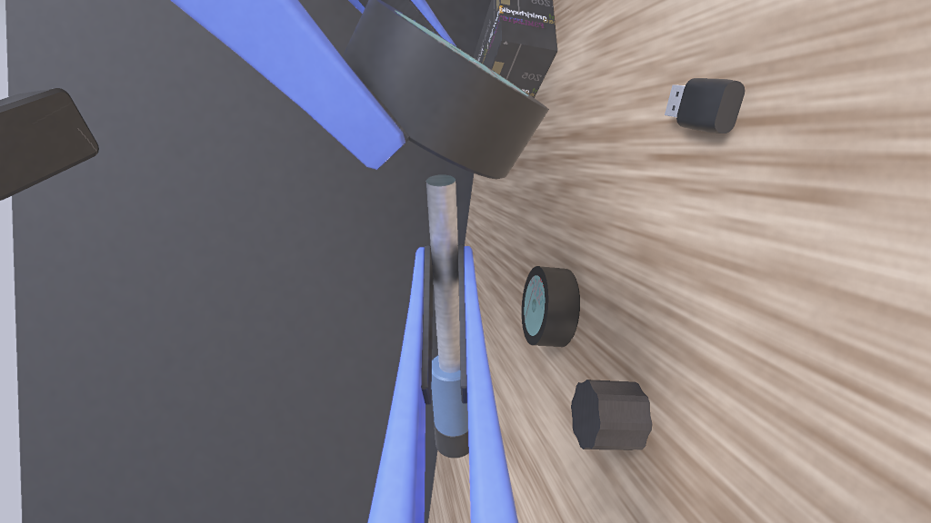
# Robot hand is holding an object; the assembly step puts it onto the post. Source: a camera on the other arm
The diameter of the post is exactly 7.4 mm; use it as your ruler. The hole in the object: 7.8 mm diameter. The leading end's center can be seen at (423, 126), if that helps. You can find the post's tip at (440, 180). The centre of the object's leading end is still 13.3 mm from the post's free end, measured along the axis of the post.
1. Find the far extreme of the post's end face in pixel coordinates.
(440, 174)

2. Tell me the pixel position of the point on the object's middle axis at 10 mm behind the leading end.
(444, 89)

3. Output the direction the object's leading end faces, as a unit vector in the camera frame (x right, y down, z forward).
[-0.51, 0.79, 0.34]

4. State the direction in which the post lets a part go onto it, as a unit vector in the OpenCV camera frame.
[0.03, 0.85, 0.53]

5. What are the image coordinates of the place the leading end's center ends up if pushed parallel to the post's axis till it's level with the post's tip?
(426, 178)

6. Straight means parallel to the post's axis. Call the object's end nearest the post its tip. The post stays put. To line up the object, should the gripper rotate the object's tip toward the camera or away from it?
Rotate the tip 6° away from the camera.

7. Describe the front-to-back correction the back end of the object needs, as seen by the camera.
Leaning toward the camera

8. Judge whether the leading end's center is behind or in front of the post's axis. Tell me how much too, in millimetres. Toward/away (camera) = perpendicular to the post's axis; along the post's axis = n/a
Behind, 1.6 mm

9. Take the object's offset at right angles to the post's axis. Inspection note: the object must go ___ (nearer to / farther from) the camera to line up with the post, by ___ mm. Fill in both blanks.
Nearer to, 1.6 mm

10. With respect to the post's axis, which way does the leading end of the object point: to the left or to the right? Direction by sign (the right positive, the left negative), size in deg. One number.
-33

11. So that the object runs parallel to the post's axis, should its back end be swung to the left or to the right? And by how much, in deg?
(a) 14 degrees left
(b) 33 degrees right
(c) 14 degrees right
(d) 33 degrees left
d
